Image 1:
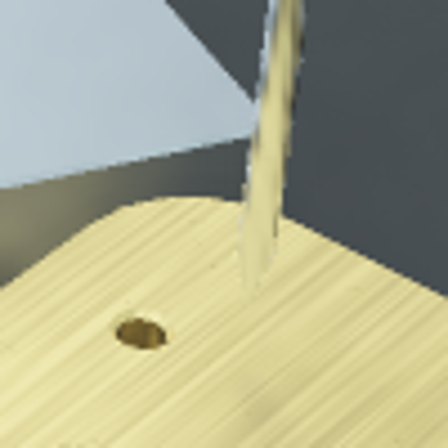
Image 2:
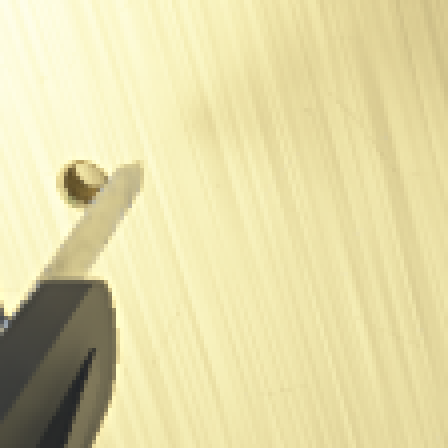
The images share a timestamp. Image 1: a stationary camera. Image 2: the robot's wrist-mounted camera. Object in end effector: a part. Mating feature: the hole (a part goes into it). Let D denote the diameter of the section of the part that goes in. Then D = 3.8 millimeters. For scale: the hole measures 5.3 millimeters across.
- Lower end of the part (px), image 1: [248, 303]
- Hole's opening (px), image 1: [142, 329]
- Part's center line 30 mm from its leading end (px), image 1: [280, 64]
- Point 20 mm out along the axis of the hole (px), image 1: [160, 177]
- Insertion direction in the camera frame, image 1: [-0.01, 0.82, 0.57]
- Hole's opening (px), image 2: [83, 185]
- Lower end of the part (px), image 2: [139, 162]
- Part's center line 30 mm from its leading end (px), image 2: [66, 270]
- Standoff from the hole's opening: 7 mm
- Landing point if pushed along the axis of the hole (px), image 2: [153, 142]
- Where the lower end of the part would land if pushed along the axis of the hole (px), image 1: [240, 355]
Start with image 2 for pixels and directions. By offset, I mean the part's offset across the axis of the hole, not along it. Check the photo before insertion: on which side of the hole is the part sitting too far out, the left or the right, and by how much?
The right, 9 mm
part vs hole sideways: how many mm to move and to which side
9 mm, left
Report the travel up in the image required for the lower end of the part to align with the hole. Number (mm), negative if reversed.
-6
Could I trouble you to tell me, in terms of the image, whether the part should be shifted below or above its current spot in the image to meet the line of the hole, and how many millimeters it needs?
Below, 6 mm
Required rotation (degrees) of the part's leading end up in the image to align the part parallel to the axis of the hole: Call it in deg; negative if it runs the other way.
0
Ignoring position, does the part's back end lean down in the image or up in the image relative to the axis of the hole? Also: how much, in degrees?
0°
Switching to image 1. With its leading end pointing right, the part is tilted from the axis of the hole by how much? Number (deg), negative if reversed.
0
